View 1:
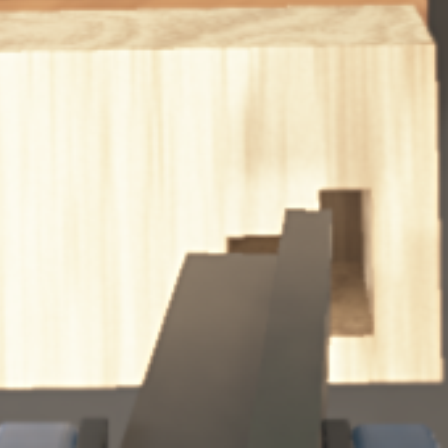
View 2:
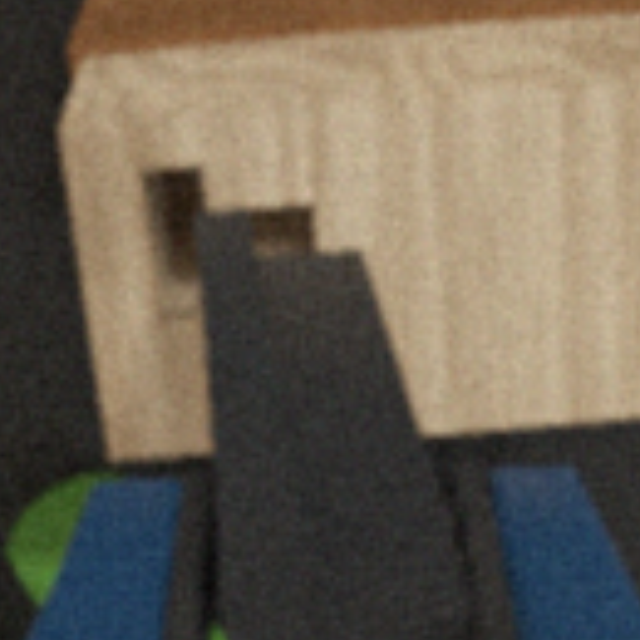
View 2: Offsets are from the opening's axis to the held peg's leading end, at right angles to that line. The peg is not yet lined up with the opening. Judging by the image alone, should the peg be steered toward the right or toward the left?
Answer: Toward the left
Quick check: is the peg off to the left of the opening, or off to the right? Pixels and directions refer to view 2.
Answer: It's off to the right.
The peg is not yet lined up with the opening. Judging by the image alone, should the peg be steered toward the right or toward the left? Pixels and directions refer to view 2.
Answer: Toward the left
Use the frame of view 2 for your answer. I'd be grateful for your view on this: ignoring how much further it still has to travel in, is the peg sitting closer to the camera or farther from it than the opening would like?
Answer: farther
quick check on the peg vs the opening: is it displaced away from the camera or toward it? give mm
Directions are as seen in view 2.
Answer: away from the camera, 0.9 mm
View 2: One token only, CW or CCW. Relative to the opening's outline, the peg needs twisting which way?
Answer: CCW
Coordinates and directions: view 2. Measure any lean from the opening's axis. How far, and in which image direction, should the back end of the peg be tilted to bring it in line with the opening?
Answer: 3° to the left
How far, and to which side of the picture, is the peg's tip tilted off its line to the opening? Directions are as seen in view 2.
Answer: 3° to the left
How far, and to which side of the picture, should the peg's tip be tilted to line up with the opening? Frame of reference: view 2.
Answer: 3° to the right
